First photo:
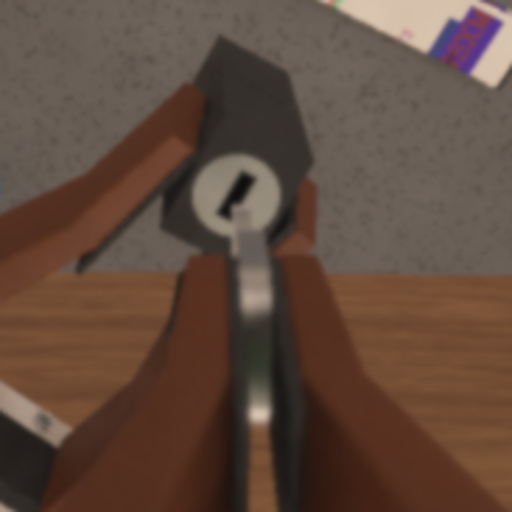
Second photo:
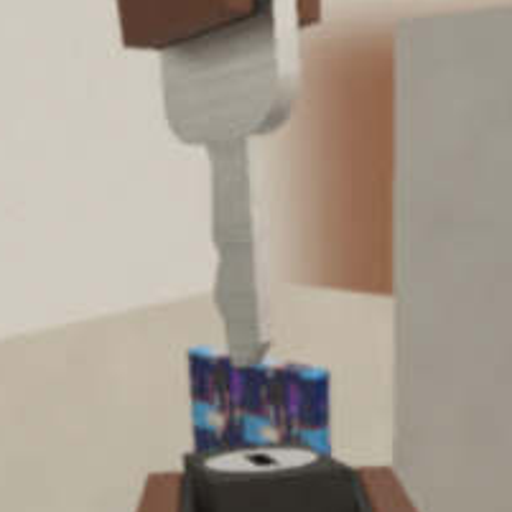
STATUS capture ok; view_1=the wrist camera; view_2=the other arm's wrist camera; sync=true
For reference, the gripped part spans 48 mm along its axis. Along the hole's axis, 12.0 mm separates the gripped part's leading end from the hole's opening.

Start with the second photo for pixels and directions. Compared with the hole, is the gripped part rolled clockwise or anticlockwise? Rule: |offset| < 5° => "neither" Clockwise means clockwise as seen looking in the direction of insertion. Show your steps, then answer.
Across its leading end, its midline runs from (239,366) to (253,364)
Matched to the hole, that would run from (237,366) to (255,364)
So it's rolled about 29° anticlockwise
Final answer: anticlockwise
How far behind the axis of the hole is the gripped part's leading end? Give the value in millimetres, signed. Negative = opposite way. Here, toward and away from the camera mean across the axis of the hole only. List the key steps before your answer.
The second photo: leading end at (246,365), hole at (261,459)
The first photo: leading end at (239,213), hole at (236,196)
Let g be the gap along the axis, d the offset away from the second photo's camera, and s the offset to the right in the second photo
s ≈ -1.0 mm
In the second photo it looks 12.0 mm out along the axis: 0.98 g + 0.18 d = 12.0
In the first photo it looks 0.3 mm across the axis (right is positive): 0.73 d + 0.68 s = 0.3
Solving: g = 12.0 mm, d = 1.3 mm
Final answer: 1.3
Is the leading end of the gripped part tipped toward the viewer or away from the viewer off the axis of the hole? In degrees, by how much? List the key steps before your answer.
If it were straight, the gripped part would be seen about 85° from end-on
It's seen about 85° from end-on
Its tail end leans 85 - 85 = 0°
Final answer: 0°
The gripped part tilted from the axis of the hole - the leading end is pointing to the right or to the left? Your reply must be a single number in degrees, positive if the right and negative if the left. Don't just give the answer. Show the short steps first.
Leading end at (246,365)
30 mm back along its center line: (229,117)
If it were straight, that would be at (228,117)
The difference has a component of 0.5 px to the right
At about 8.3 px/mm, that's 0.5 / 8.3 = 0.1 mm
Its tail end leans asin(0.1 / 30) = 0° that way
Final answer: 0
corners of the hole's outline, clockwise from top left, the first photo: (241,169), (257,177), (231,222), (214,214)
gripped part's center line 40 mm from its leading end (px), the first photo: (251,335)
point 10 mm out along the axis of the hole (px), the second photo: (255,381)
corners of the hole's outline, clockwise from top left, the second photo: (241,455), (264,453), (282,464), (257,467)
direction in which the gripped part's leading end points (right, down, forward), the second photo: [0.07, 0.98, 0.17]
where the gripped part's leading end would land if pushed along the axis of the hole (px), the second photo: (252,458)
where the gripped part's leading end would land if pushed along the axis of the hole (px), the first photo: (237,186)
